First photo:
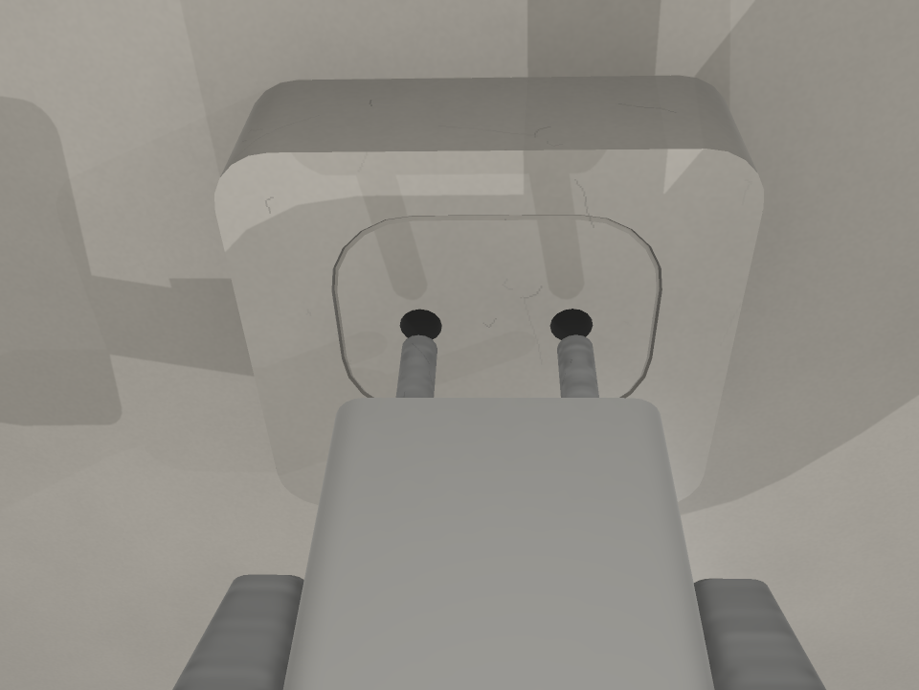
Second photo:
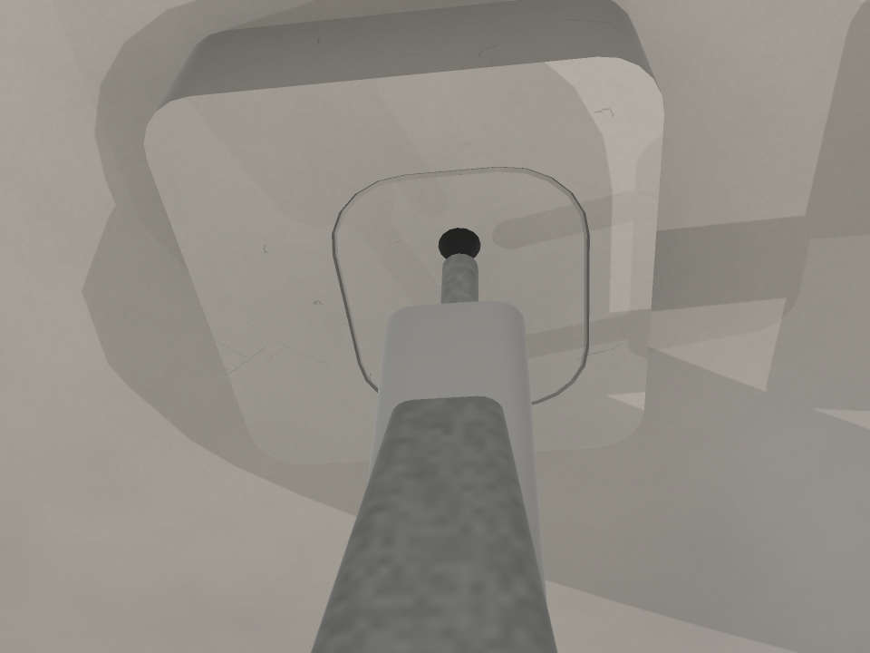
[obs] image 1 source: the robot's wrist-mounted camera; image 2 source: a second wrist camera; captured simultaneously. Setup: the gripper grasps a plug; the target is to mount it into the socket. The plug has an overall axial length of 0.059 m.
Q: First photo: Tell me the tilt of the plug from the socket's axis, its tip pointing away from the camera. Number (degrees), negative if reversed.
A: 0
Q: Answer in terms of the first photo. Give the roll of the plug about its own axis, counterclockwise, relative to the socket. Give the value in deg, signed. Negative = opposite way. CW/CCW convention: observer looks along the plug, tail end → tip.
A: 0
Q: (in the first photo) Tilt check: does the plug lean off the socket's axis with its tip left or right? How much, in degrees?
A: 0°
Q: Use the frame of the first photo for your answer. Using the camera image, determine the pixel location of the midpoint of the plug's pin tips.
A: (497,346)
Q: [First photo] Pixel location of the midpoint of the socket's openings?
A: (495,325)
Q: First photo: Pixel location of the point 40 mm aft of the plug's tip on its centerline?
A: (497,637)
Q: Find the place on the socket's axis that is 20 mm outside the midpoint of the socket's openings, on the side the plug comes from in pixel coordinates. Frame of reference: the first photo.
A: (495,440)
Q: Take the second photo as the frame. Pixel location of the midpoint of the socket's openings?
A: (466,304)
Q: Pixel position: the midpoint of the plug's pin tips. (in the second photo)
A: (467,325)
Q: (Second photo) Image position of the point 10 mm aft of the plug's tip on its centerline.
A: (466,378)
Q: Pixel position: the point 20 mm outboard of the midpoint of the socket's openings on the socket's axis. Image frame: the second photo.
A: (466,413)
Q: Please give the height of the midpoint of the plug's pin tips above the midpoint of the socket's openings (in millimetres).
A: 4.1 mm
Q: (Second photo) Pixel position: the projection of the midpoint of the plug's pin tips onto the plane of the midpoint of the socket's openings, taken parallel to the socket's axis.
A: (466,305)
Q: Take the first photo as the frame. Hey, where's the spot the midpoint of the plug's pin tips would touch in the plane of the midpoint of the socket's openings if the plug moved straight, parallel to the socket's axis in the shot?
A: (497,325)
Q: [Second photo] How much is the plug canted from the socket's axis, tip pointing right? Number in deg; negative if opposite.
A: 0
